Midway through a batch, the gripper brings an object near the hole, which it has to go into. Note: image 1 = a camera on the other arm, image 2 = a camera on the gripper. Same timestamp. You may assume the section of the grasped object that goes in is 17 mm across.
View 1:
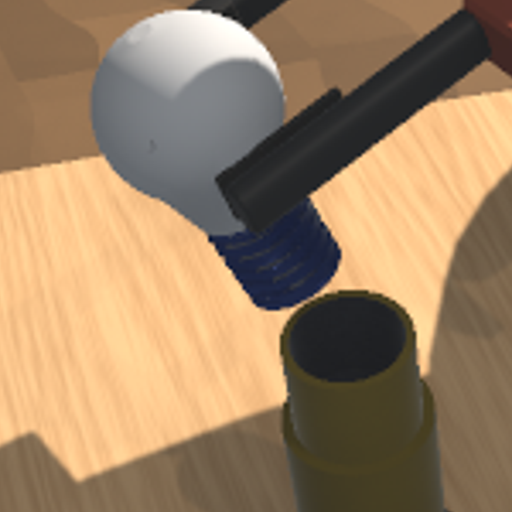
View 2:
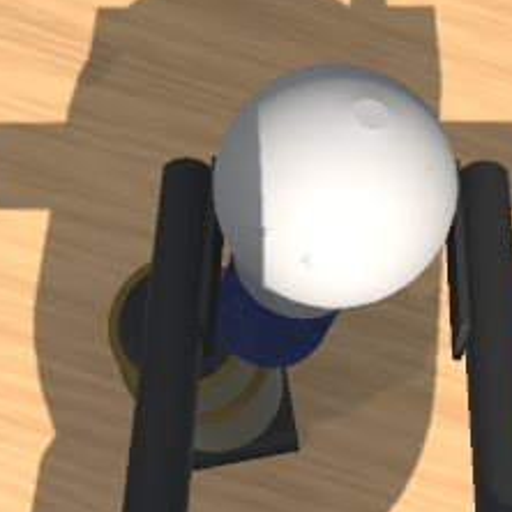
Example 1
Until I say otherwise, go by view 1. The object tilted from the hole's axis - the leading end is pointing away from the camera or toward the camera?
Toward
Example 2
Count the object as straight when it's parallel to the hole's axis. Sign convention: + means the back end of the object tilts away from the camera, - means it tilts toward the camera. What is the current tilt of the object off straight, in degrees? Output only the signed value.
+8
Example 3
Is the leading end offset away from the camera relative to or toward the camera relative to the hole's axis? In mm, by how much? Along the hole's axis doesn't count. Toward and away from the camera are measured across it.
Away, 12 mm
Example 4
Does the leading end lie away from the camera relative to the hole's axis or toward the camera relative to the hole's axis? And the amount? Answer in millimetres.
Away, 12 mm
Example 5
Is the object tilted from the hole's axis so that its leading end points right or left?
Right
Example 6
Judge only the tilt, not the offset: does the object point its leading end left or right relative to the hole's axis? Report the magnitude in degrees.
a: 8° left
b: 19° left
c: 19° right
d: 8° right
c
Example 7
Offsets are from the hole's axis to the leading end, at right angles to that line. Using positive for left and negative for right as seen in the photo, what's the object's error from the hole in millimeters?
+6 mm
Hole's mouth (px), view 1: (347, 338)
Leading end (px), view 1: (295, 275)
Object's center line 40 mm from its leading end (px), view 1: (171, 83)
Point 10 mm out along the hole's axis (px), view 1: (340, 293)
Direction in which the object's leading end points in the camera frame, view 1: [0.48, 0.67, 0.57]
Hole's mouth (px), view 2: (179, 322)
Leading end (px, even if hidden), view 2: (268, 317)
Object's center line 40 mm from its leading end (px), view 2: (346, 163)
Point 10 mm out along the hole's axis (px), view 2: (169, 306)
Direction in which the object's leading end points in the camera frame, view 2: [-0.27, 0.54, 0.80]
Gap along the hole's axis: 4 mm
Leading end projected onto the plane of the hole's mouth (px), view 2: (270, 323)
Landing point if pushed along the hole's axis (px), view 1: (298, 291)
